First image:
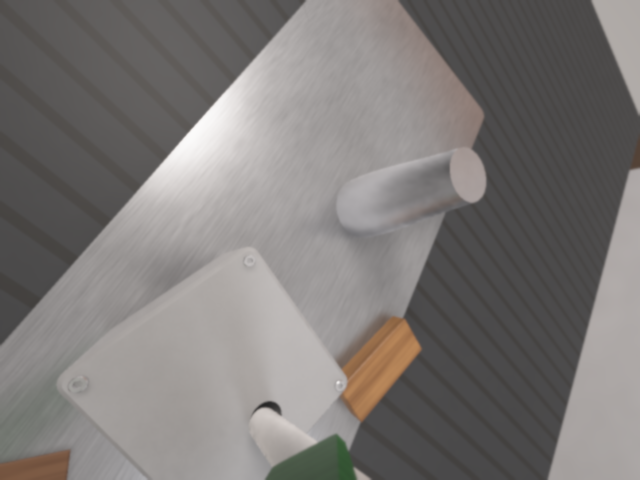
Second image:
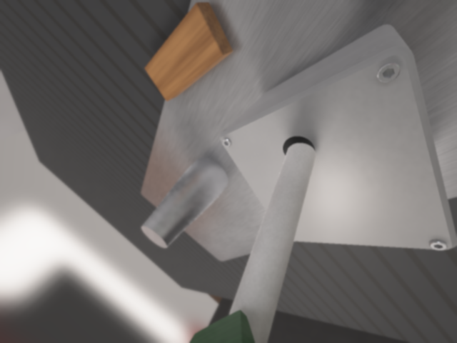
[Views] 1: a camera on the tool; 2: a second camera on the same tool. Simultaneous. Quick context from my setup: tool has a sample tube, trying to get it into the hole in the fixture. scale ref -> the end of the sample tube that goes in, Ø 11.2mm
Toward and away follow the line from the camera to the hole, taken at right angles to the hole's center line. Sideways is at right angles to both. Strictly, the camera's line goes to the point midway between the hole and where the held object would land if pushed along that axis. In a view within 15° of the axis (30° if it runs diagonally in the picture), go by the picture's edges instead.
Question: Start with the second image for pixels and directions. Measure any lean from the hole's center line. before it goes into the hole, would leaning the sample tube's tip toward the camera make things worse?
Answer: yes
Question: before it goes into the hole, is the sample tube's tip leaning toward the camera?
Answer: yes
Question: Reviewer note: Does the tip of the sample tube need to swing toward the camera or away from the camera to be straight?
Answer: The tip needs to swing 17° away from the camera.
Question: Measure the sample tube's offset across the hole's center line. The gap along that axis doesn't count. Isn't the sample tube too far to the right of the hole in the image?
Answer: Yes
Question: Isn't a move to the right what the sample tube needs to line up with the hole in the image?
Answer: No
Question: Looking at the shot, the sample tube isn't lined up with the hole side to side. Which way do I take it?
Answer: Left
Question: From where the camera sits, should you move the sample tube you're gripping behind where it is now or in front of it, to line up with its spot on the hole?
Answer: Behind
